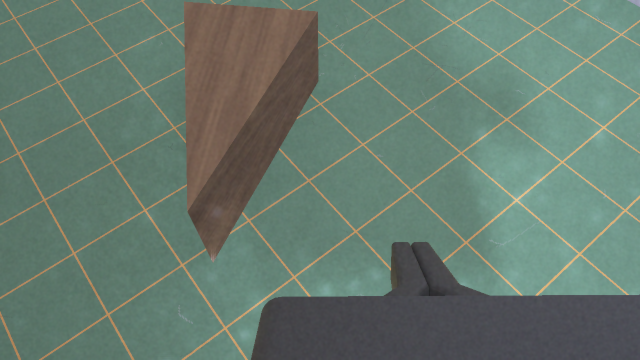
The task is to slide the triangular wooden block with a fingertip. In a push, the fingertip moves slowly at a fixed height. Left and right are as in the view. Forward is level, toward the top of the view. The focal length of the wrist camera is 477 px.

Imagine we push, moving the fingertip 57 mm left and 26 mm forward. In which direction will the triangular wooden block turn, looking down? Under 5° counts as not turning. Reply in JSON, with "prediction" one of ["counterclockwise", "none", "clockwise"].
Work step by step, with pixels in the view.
The push goes from [409, 262] to [211, 180].
In the view, it goes mostly left.
The center of mass is at [240, 97]. Projected to the push's height, it's at [243, 108].
The push's line passes below the center of mass.
Pushing left, below the center of mass, turns it clockwise.
Answer: {"prediction": "clockwise"}

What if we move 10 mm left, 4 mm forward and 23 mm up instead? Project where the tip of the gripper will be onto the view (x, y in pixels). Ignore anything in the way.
[379, 209]

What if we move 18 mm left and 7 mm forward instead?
[343, 239]

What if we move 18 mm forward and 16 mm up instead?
[412, 173]
